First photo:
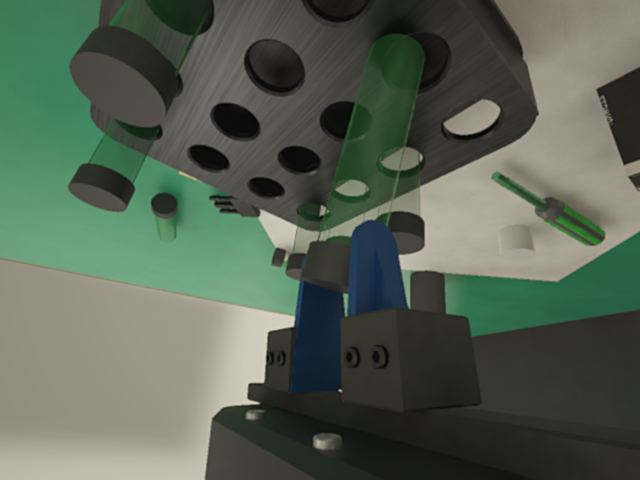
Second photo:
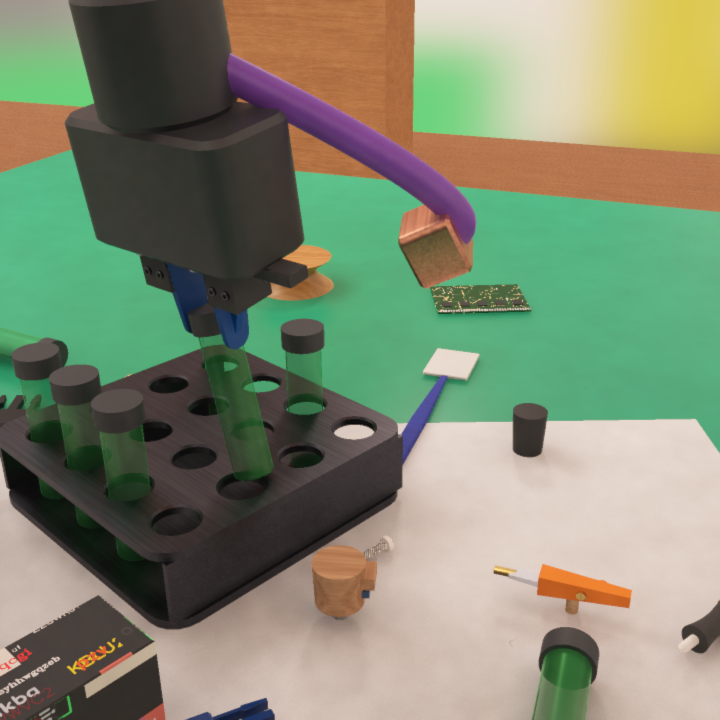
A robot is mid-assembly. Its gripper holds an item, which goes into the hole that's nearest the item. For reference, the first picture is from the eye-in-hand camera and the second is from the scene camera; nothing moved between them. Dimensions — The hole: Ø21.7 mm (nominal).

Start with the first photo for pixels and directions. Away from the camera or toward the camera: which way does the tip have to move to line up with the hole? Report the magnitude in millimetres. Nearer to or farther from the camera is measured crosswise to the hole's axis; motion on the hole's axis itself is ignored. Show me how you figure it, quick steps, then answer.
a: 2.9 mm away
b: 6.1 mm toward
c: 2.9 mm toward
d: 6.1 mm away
The first photo: tip at (396, 56), hole at (415, 66)
The second photo: tip at (254, 473), hole at (241, 485)
Let g be the gap along the axis, d the offset away from the first photo's camera, and s the offset to the right in the first photo
s ≈ -6.4 mm
In the first photo it looks -3.9 mm out along the axis: 0.57 g + 0.82 d + 0.03 s = -3.9
In the second photo it looks 5.2 mm out along the axis: 0.84 g + 0.03 d - 0.54 s = 5.2
Solving: g = 2.3 mm, d = -6.1 mm
Final answer: d
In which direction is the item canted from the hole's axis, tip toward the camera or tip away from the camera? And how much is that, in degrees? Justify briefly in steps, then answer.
Tip at (396, 56)
50 mm back along its center line: (363, 187)
If it were straight, that would be at (391, 172)
The difference has a component of 18.3 px away from the camera
At about 2.14 px/mm, that's 18.3 / 2.14 = 8.6 mm
Its back end leans asin(8.6 / 50) = 10° that way, so its tip points toward the camera
Final answer: toward, 10 deg
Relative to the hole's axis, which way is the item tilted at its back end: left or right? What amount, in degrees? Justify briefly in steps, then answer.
Tip at (396, 56)
50 mm back along its center line: (363, 187)
If it were straight, that would be at (391, 172)
The difference has a component of 30.0 px left
At about 3.5 px/mm, that's 30.0 / 3.5 = 8.6 mm
Its back end leans asin(8.6 / 50) = 10° that way, so its tip points right
Final answer: left, 10 deg
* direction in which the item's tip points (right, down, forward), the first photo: [0.26, -0.94, 0.23]
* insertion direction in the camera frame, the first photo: [0.13, -0.89, 0.43]
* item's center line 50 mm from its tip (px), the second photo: (229, 373)
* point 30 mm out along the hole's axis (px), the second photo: (237, 429)
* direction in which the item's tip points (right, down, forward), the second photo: [0.20, 0.94, 0.27]
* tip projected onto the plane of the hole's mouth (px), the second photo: (254, 476)
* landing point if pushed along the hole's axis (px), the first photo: (396, 52)
